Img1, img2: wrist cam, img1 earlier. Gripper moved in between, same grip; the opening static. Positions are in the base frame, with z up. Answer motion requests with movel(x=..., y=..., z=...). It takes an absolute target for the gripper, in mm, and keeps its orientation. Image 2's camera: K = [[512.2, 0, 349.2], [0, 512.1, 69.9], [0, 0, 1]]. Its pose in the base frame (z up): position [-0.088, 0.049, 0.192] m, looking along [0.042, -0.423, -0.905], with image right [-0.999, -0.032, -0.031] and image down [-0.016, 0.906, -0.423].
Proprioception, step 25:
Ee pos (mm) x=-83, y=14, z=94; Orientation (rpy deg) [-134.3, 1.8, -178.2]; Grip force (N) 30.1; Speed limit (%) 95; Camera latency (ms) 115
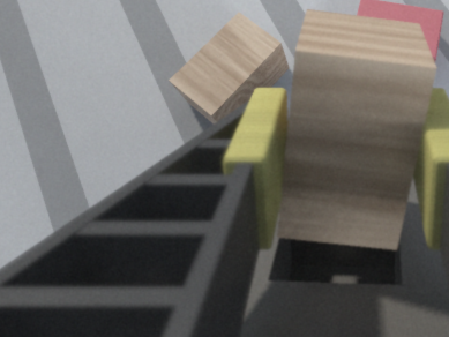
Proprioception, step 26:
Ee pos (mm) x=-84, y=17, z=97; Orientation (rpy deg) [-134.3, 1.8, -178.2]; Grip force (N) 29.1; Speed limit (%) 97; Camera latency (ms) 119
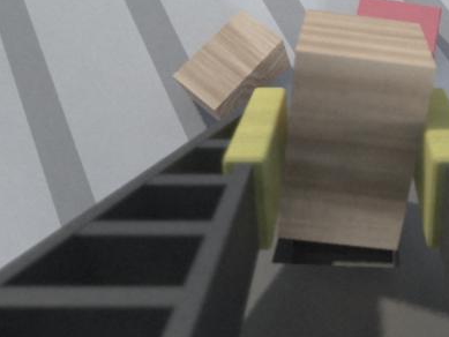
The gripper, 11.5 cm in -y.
movel(x=-84, y=-98, z=97)
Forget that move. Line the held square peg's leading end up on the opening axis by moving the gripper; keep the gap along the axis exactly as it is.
movel(x=-84, y=16, z=96)
